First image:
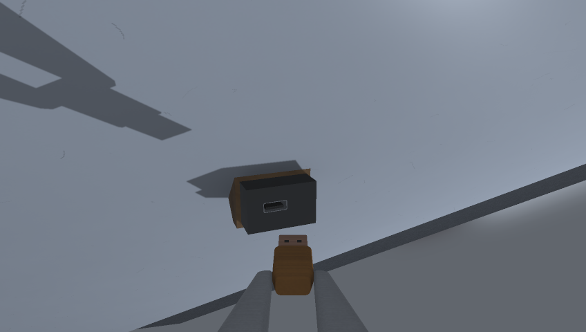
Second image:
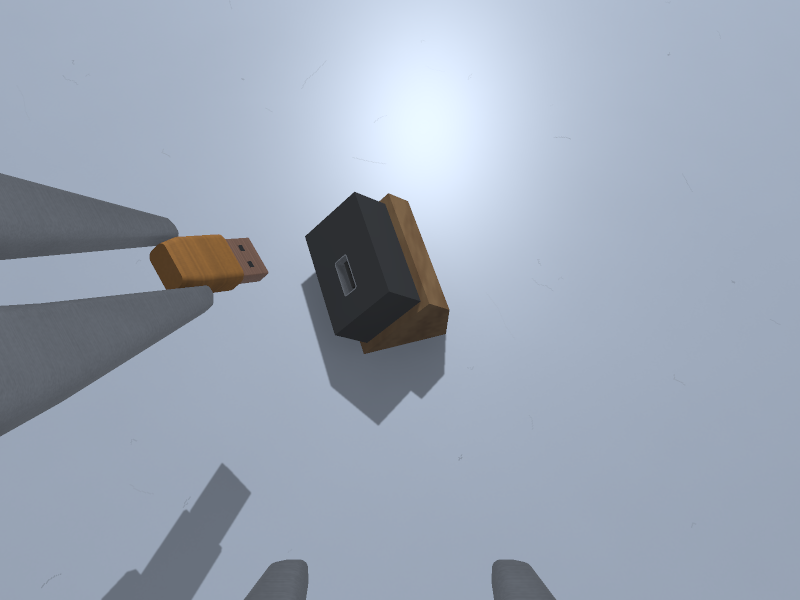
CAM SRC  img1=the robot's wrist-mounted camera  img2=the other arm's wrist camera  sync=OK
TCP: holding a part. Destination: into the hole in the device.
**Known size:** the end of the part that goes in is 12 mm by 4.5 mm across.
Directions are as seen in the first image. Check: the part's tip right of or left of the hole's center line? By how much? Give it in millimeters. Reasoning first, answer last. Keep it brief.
Tip at (292, 239), hole at (275, 206)
Gap along the axis ≈ 37.3 mm
Pushed straight in, it lands at (266, 207)
Its miss has a component of 8.6 px left
Scale that way ≈ 1.85 px/mm
Offset = 8.6 / 1.85 = 4.6 mm
Answer: 4.6 mm left

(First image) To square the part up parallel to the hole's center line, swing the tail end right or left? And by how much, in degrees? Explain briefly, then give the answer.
Tip at (292, 239)
30 mm back along its center line: (292, 280)
If it were straight, that would be at (322, 275)
The difference has a component of 28.3 px left
At about 2.62 px/mm, that's 28.3 / 2.62 = 10.8 mm
Its tail end leans asin(10.8 / 30) = 21° that way, so its tip points right
Answer: 21 degrees right
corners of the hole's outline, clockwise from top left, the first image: (263, 203), (286, 200), (286, 209), (264, 212)
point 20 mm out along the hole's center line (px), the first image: (288, 221)
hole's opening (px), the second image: (345, 275)
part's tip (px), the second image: (254, 259)
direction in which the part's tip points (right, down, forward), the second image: [0.51, -0.10, 0.85]
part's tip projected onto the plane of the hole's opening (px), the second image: (349, 287)

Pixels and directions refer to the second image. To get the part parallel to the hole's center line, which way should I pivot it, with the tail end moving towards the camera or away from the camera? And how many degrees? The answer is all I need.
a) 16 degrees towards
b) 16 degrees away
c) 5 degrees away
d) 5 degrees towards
b
